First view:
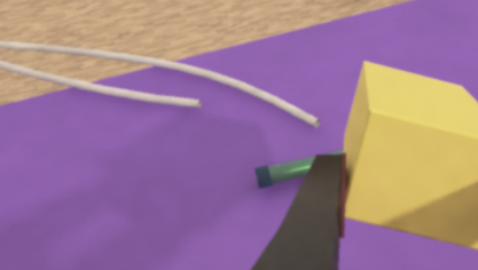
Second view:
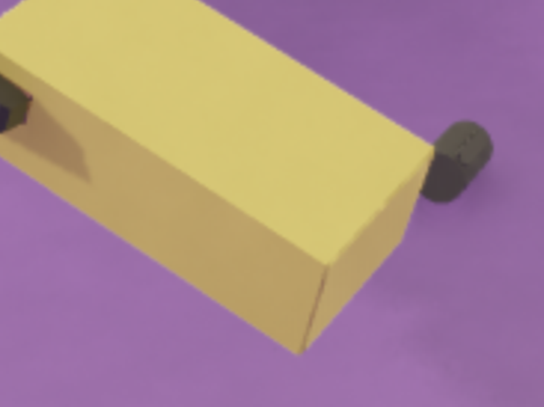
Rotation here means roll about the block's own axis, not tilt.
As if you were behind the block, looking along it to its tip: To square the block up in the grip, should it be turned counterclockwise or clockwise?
Counterclockwise

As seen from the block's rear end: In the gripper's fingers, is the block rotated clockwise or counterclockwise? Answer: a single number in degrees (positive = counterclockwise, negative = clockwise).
-16

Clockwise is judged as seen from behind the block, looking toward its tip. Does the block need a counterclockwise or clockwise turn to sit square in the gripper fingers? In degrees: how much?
Counterclockwise, 16 degrees
